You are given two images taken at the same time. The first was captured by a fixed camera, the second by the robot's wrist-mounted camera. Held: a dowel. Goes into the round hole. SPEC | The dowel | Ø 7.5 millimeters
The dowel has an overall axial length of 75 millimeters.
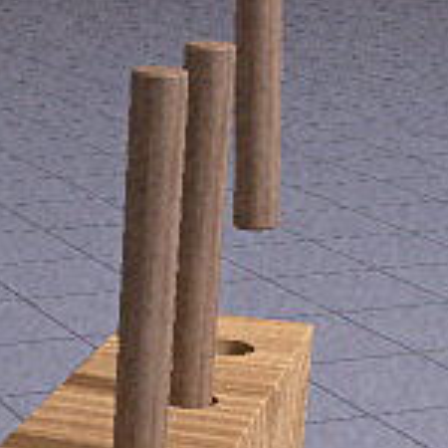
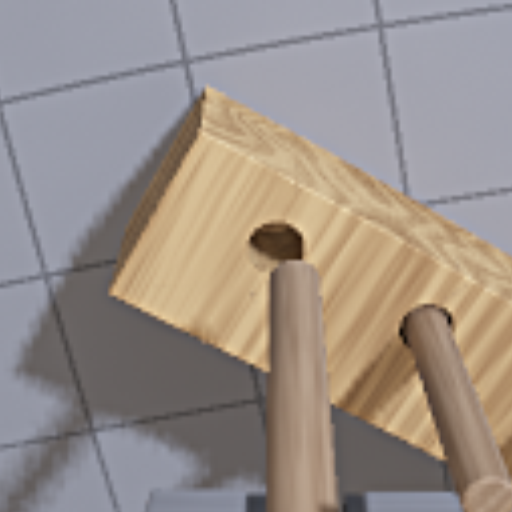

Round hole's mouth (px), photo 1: (227, 347)
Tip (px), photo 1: (256, 226)
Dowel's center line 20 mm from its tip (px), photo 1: (257, 104)
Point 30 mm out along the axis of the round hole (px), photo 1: (239, 173)
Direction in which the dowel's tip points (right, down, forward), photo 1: [0.04, 0.94, 0.33]
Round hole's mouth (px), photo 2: (276, 248)
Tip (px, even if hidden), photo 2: (294, 281)
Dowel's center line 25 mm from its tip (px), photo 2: (297, 365)
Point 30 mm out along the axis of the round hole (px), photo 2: (282, 323)
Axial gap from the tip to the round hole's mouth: 21 mm
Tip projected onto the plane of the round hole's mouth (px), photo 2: (288, 232)
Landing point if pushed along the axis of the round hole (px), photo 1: (246, 350)
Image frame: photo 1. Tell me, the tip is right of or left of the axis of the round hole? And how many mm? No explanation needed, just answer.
3 mm right
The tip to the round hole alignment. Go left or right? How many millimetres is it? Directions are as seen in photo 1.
3 mm left
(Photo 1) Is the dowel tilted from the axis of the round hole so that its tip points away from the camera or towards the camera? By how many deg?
1° towards
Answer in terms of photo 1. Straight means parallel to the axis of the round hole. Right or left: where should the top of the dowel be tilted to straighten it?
right
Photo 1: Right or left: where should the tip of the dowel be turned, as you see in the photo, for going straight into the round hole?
left
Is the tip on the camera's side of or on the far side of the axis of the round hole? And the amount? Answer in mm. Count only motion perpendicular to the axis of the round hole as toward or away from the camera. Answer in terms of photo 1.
1 mm to the camera's side
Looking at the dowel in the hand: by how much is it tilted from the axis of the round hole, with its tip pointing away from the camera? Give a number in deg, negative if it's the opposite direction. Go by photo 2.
-3
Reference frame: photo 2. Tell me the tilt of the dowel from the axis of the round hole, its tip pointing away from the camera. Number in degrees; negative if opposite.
-3
